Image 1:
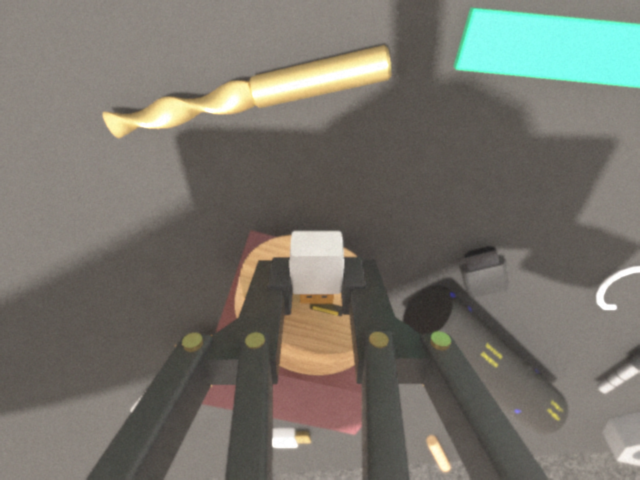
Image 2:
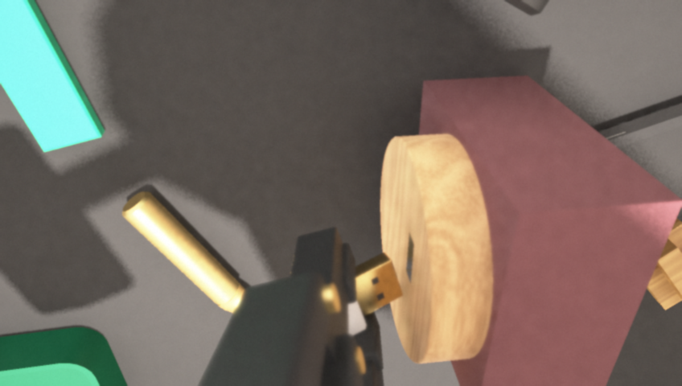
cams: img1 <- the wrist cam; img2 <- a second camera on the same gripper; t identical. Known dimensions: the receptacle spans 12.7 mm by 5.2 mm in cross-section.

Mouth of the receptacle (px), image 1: [326, 307]
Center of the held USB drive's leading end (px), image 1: [316, 298]
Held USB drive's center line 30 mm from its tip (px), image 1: [316, 252]
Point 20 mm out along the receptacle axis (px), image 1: [343, 271]
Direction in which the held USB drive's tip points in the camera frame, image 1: [-0.01, 0.58, 0.82]
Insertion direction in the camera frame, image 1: [-0.29, 0.73, 0.62]
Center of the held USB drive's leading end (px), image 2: [394, 273]
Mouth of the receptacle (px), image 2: [409, 257]
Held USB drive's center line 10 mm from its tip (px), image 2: [359, 291]
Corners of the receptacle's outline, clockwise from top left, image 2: [409, 231], [414, 244], [410, 284], [406, 270]
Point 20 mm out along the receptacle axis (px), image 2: [329, 264]
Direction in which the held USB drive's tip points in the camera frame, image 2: [0.89, -0.42, 0.17]
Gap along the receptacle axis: 4 mm
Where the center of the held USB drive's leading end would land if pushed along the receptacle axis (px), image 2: [408, 272]
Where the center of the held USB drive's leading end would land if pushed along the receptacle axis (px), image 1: [314, 304]
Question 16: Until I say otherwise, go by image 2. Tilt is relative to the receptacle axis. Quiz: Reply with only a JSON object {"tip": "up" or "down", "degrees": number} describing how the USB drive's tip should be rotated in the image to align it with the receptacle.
{"tip": "down", "degrees": 22}
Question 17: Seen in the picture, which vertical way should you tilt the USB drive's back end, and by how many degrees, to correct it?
Up, 22°
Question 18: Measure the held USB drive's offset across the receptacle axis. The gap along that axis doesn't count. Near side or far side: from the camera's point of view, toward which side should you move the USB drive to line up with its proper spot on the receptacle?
Near side
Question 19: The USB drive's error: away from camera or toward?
Away from the camera.
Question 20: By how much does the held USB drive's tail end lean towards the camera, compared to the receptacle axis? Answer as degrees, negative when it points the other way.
+2
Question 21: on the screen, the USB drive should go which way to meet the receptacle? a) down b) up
b
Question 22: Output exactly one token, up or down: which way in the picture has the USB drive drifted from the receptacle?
down
